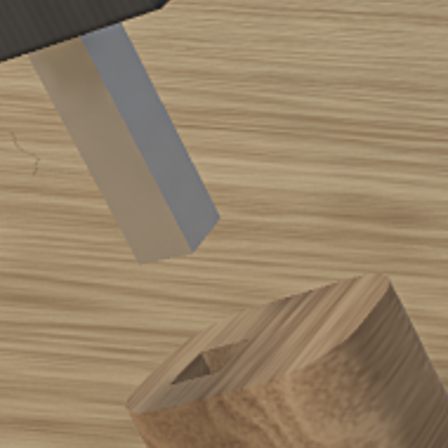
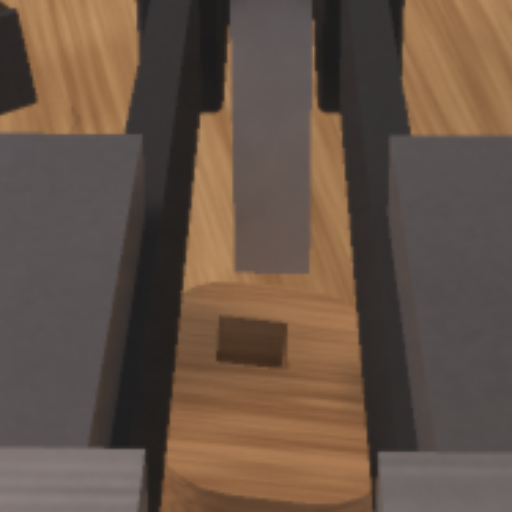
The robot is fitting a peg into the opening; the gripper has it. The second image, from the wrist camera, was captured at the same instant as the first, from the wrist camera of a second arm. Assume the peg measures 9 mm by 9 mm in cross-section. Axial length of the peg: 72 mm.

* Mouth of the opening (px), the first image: (210,361)
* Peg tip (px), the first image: (180,241)
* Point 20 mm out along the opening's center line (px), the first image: (143,235)
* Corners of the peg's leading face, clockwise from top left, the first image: (168,229), (221,217), (193,253), (139,265)
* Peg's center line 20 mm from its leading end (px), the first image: (114,114)
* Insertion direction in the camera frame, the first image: [0.45, 0.88, 0.12]
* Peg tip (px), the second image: (272,248)
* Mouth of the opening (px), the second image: (252,341)
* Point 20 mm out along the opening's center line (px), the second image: (270,207)
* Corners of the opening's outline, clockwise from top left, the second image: (219,315), (287,323), (288,369), (216,361)
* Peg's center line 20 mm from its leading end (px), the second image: (271,109)
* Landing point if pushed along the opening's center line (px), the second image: (255,367)
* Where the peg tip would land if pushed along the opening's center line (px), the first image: (238,352)
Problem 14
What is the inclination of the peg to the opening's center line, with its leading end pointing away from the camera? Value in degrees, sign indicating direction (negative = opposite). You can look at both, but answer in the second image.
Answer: 6
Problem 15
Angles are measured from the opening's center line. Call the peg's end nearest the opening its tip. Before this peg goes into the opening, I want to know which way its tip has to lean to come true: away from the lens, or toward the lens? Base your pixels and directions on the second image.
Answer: Toward the lens
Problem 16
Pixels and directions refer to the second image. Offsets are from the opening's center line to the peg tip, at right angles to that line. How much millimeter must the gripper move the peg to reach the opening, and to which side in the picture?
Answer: 0.8 mm to the left
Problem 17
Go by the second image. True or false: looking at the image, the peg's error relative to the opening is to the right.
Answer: True
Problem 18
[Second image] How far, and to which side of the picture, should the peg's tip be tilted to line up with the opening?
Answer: 7° to the left
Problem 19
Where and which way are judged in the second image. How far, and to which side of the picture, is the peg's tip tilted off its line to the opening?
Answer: 7° to the right
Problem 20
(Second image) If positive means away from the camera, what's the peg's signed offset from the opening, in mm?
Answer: -4.8 mm
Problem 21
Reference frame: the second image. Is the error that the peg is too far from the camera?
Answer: No
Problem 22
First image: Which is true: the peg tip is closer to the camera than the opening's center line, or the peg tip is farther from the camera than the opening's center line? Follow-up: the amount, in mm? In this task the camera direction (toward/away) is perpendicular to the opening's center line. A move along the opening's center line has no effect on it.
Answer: 2.8 mm closer
